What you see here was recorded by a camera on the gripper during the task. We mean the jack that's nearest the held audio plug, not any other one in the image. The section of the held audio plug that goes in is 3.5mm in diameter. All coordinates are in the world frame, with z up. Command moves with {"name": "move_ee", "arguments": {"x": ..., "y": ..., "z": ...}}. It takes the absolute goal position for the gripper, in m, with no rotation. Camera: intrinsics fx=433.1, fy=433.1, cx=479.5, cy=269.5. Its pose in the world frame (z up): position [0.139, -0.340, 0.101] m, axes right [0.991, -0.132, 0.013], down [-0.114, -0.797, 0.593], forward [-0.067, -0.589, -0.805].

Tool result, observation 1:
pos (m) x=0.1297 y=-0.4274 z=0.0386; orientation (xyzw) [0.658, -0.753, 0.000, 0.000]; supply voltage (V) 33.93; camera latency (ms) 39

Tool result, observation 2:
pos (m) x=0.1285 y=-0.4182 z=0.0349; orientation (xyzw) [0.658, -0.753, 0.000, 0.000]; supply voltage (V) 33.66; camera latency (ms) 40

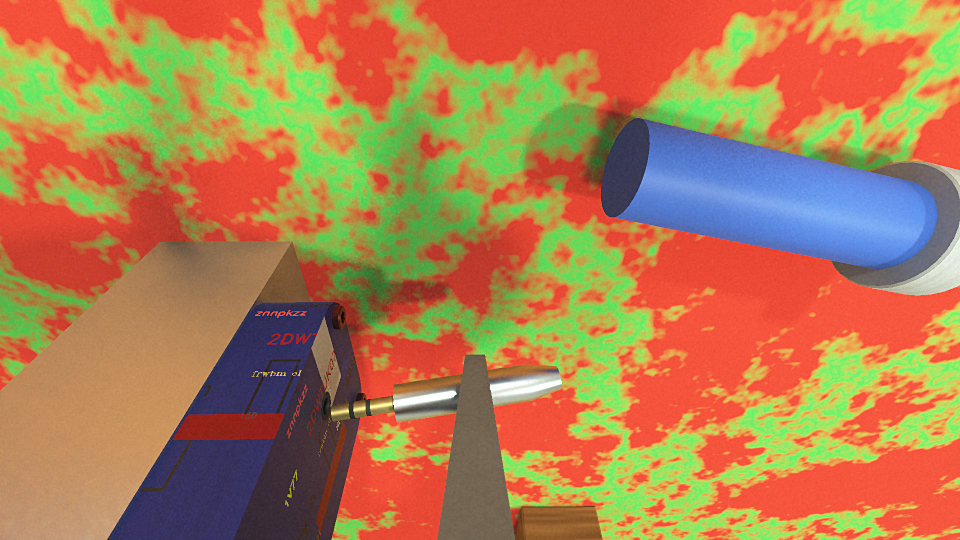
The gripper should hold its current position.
{"name": "move_ee", "arguments": {"x": 0.1285, "y": -0.4182, "z": 0.0349}}
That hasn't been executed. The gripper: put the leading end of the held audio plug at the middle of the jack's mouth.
{"name": "move_ee", "arguments": {"x": 0.1267, "y": -0.4184, "z": 0.0327}}
